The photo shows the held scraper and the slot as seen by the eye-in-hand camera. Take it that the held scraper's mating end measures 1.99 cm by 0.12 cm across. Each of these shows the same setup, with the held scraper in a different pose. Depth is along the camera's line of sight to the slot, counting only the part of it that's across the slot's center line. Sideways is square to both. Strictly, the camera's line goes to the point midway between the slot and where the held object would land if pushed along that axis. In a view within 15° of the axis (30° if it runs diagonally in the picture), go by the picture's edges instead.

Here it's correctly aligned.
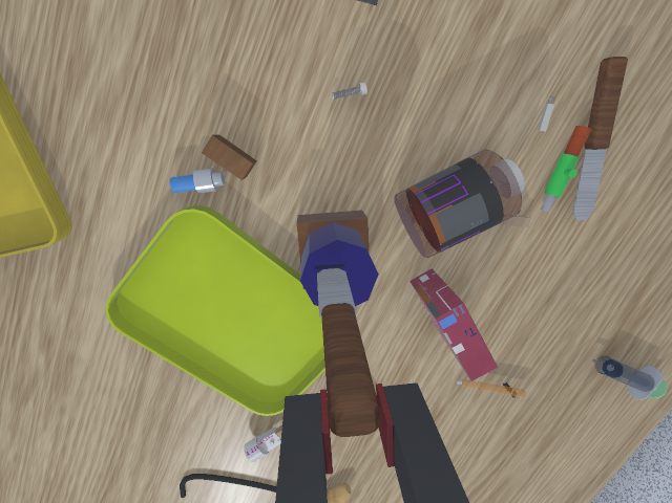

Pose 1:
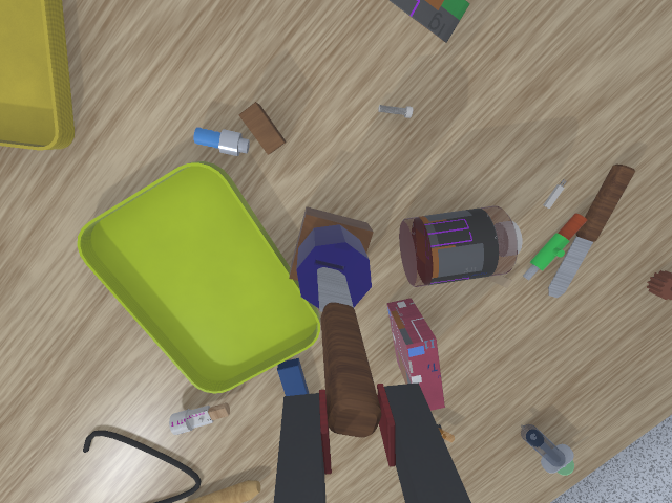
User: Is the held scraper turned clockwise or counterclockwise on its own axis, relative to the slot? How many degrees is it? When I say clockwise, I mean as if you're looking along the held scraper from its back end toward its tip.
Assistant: 0°

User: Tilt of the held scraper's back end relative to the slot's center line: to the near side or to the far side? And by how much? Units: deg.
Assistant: 0°

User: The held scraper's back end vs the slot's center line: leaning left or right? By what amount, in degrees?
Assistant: 0°

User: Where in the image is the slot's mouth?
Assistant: (329, 265)

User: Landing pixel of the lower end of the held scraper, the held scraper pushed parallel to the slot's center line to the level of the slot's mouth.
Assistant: (329, 265)

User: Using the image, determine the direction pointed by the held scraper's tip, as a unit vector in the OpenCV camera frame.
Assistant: [-0.07, -0.32, 0.95]

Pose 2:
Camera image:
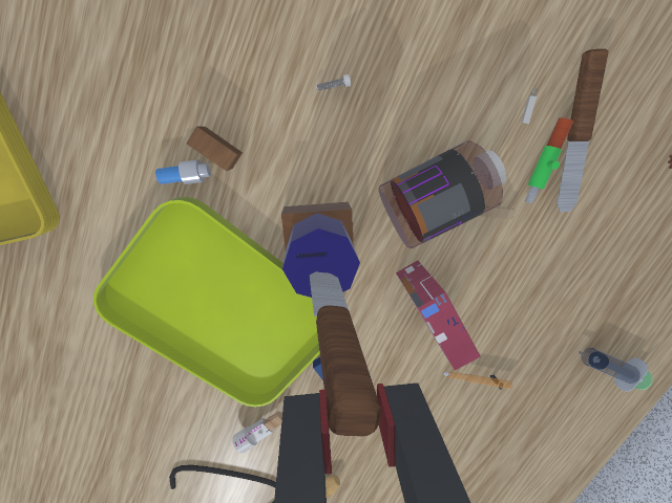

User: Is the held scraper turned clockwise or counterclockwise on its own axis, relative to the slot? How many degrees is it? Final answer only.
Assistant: Clockwise, 13°

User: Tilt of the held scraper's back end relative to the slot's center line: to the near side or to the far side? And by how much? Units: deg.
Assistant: Near side, 1°

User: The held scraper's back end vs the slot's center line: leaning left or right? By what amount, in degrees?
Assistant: Right, 2°

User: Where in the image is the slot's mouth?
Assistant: (311, 255)

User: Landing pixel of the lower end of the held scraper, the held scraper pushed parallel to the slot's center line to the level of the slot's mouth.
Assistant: (322, 266)

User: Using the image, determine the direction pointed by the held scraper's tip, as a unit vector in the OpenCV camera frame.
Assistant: [-0.11, -0.30, 0.95]

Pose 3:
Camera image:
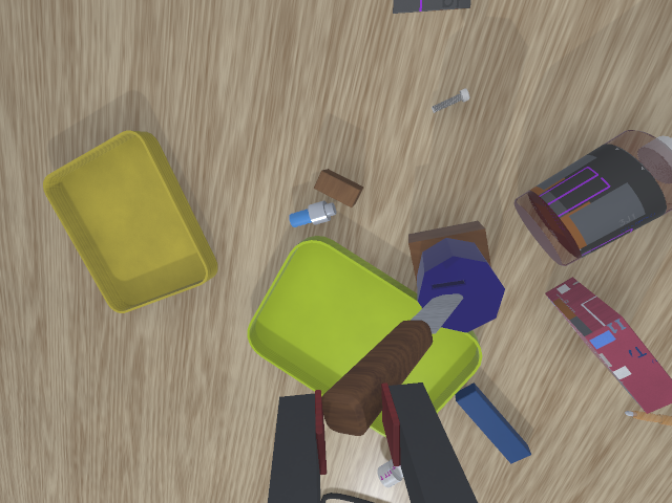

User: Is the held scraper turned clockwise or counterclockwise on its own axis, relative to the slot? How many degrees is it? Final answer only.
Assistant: Counterclockwise, 2°

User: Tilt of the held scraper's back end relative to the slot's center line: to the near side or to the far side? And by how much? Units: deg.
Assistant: Near side, 9°

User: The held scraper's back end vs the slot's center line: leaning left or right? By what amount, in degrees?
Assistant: Left, 19°

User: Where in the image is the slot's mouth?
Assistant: (448, 284)

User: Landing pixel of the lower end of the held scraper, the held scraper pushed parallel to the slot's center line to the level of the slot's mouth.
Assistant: (449, 289)

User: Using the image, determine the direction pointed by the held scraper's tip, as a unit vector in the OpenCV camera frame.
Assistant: [0.53, -0.19, 0.82]

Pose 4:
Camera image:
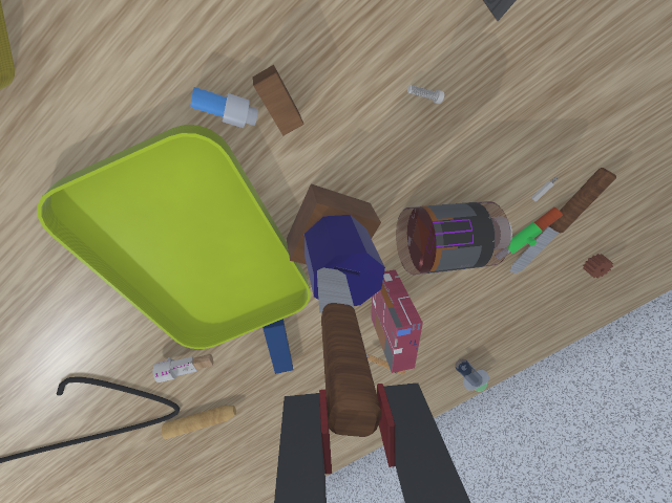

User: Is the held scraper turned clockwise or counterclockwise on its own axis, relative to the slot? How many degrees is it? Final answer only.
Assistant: Counterclockwise, 11°

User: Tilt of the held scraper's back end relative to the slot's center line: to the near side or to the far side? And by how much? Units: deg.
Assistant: Near side, 21°

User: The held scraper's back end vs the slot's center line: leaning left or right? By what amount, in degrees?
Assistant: Left, 2°

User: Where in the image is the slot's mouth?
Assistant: (347, 271)

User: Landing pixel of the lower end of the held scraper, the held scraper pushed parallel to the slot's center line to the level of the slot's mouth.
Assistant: (330, 267)

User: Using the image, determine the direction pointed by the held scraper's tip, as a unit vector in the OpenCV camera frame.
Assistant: [-0.07, -0.32, 0.95]

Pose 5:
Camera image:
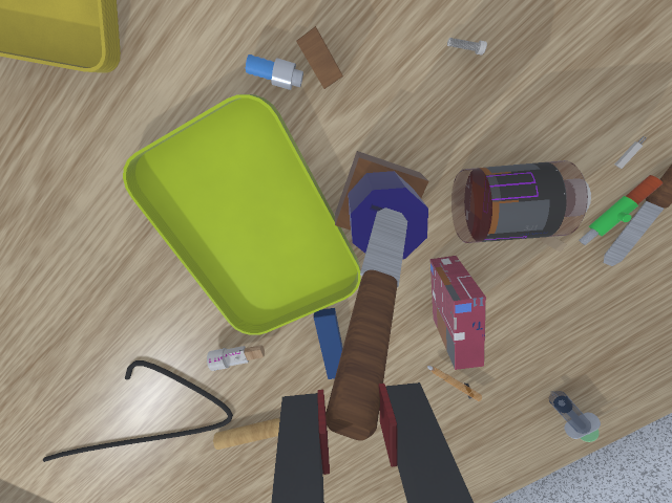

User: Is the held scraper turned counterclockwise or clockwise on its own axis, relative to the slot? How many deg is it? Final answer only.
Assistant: Counterclockwise, 4°

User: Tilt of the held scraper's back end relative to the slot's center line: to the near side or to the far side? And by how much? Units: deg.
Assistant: Far side, 7°

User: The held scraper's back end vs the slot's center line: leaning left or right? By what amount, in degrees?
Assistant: Left, 18°

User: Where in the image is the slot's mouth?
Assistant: (386, 211)

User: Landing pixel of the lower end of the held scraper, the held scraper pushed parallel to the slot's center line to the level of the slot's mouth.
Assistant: (389, 202)

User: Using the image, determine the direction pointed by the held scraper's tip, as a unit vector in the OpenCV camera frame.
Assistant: [0.23, -0.61, 0.76]

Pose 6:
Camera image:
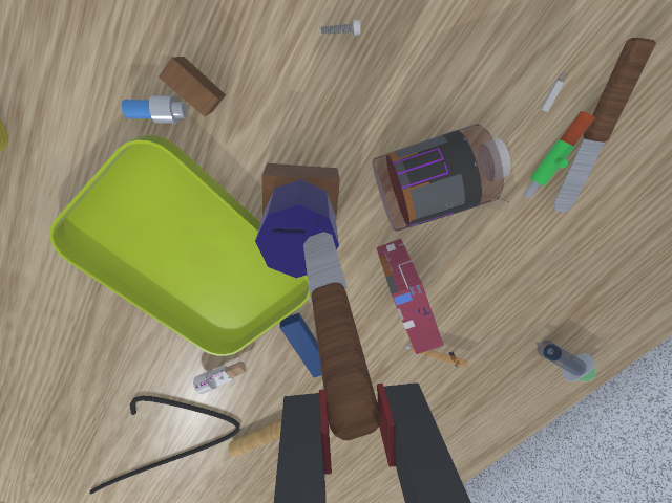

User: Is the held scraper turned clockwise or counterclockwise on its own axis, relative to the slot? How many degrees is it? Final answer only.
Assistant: Counterclockwise, 23°

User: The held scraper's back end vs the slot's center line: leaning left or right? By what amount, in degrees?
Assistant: Right, 5°

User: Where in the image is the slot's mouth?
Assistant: (288, 231)

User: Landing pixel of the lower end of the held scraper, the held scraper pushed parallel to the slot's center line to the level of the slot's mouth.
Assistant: (316, 232)

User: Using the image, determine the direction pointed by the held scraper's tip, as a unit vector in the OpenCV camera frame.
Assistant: [-0.14, -0.50, 0.85]

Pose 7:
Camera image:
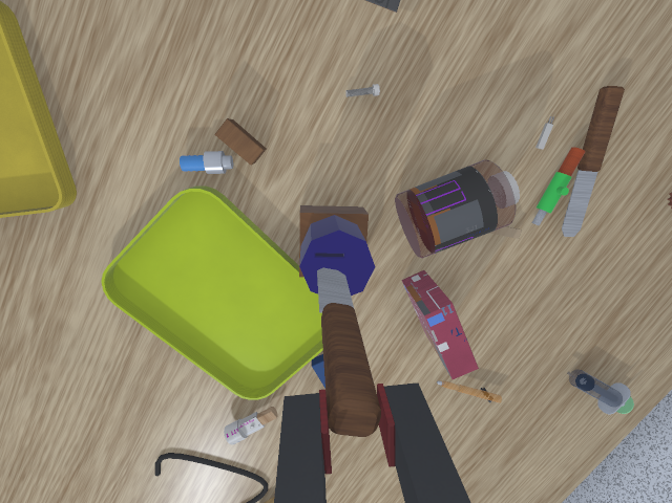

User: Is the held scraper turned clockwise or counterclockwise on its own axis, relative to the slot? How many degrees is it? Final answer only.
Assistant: Clockwise, 10°

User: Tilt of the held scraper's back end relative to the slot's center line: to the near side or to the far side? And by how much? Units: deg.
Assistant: 0°

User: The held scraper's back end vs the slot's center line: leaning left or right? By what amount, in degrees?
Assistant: 0°

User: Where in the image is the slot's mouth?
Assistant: (329, 255)

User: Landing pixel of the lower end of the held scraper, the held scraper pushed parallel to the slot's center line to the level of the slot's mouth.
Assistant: (329, 261)

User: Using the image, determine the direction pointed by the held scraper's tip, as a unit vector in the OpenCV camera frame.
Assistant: [-0.07, -0.31, 0.95]
